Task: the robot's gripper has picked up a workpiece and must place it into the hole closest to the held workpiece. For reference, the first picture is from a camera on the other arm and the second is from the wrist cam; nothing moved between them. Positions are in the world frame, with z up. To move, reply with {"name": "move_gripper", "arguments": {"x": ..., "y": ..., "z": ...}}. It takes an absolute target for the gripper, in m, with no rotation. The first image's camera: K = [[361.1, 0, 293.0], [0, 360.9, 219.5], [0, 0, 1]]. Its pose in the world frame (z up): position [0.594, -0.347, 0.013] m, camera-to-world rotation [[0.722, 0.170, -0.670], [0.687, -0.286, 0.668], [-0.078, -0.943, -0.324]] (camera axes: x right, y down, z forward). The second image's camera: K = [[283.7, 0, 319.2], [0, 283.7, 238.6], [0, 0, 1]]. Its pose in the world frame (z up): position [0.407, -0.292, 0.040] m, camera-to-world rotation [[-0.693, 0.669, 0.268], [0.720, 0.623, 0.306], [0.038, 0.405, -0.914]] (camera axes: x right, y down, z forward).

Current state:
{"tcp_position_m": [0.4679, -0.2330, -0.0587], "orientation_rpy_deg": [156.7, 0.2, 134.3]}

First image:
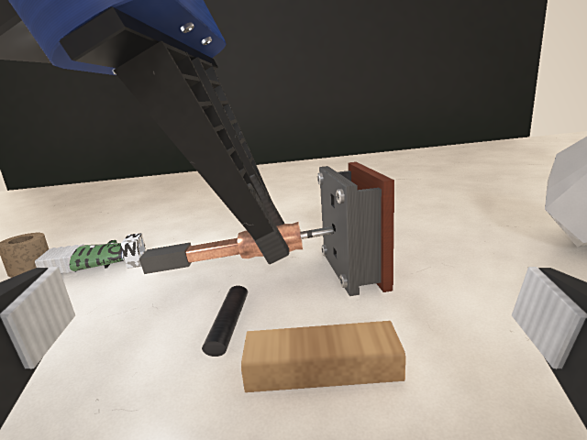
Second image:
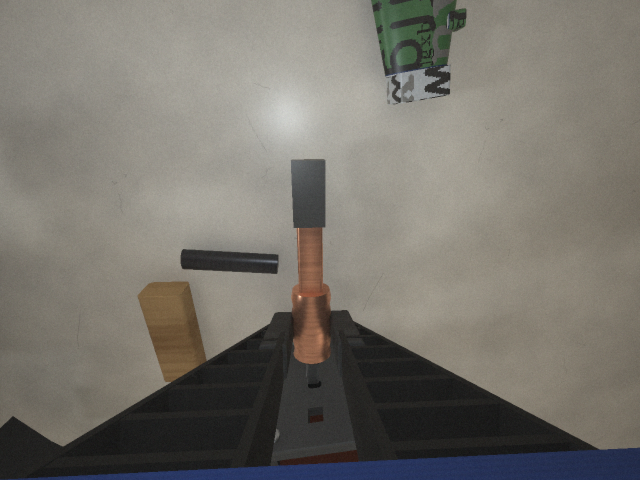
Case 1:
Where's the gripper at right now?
[0.4679, -0.2330, -0.0587]
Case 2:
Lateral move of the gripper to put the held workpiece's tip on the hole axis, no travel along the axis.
{"name": "move_gripper", "arguments": {"x": 0.4674, "y": -0.2326, "z": -0.0576}}
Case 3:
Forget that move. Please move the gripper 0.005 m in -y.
{"name": "move_gripper", "arguments": {"x": 0.4679, "y": -0.2380, "z": -0.0587}}
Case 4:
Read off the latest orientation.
[156.7, 0.2, 134.3]
